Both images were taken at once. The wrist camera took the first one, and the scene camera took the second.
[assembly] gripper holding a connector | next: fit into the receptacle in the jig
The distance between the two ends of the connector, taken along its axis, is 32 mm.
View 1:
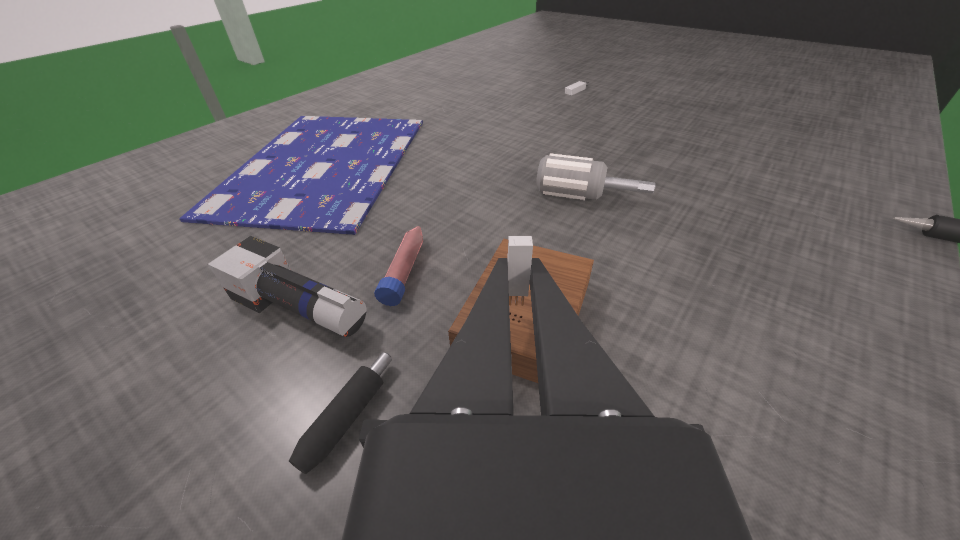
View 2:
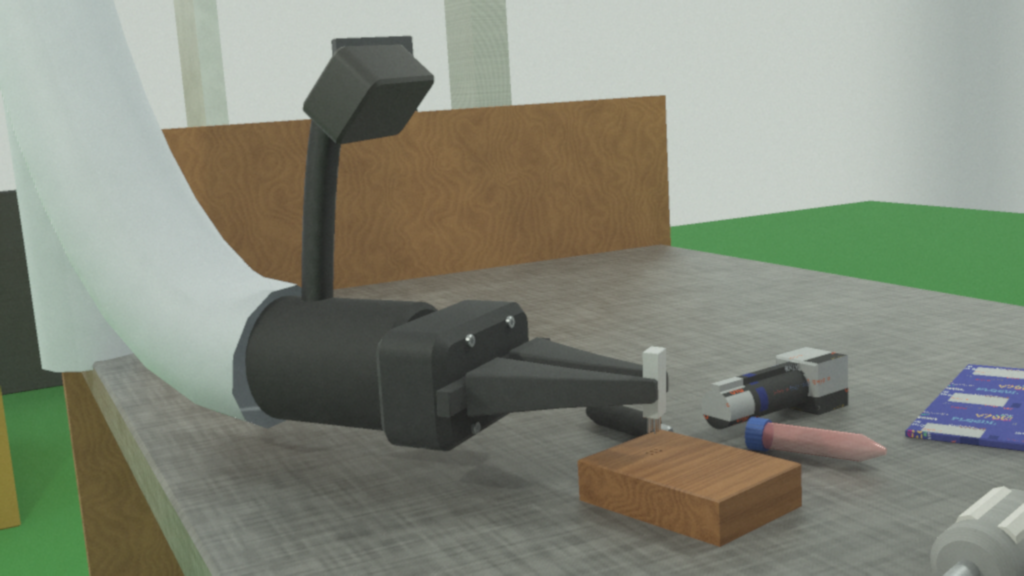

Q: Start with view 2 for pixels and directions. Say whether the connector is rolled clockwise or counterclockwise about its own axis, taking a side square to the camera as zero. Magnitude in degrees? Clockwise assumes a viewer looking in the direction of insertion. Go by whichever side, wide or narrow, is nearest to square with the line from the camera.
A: Unclear from this view: somewhere between 29° clockwise and 1° counterclockwise. I'd look again from closer, or from another side.
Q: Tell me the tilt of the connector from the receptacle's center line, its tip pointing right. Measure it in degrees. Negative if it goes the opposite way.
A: -2
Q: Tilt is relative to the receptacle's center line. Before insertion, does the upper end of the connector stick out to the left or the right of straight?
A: right
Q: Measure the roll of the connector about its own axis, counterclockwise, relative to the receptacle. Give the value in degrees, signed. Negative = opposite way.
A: +21
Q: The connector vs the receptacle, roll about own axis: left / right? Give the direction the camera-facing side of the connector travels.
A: right
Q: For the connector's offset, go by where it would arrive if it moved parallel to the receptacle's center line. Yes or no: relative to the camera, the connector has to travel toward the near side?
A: No
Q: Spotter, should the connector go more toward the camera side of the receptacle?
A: No
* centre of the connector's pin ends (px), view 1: (516, 302)
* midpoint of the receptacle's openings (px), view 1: (514, 317)
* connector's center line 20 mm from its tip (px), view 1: (518, 265)
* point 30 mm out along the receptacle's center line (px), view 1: (516, 265)
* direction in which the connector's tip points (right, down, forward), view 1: [0.01, 0.76, 0.65]
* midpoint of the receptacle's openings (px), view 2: (653, 451)
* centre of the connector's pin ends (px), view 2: (654, 431)
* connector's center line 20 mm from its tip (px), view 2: (654, 380)
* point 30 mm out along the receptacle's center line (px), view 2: (650, 375)
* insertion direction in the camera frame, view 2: [0.06, 0.98, 0.18]
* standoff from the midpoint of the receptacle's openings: 8.5 mm
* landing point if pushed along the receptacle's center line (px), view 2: (655, 452)
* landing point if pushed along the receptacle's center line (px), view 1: (515, 315)
